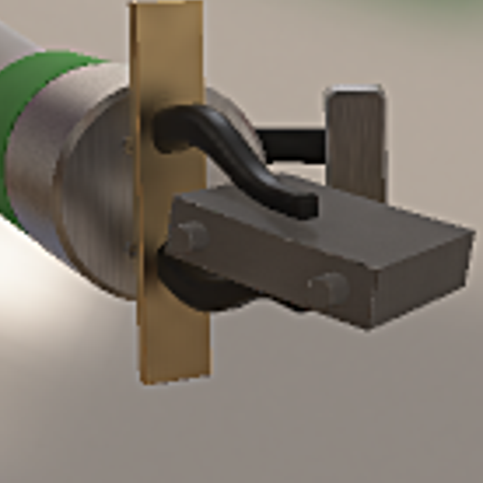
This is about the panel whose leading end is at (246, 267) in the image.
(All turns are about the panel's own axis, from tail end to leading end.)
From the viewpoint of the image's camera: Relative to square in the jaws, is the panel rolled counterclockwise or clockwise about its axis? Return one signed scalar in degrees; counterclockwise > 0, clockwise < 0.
-11
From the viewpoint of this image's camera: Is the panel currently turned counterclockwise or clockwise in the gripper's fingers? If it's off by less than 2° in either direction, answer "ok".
Clockwise
